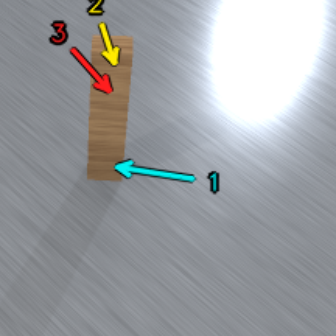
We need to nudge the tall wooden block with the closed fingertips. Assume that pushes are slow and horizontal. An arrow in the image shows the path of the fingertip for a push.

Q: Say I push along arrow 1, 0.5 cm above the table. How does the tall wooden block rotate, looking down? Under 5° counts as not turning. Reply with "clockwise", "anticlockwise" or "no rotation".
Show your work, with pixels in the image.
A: The push goes from (192, 178) to (117, 167).
In the image, it goes mostly left.
The center of mass is at (108, 113). Projected to the push's height, it's at (105, 165).
The push's line passes through the center of mass.
Pushing left, through the center of mass, slides it with almost no turn.
Answer: no rotation
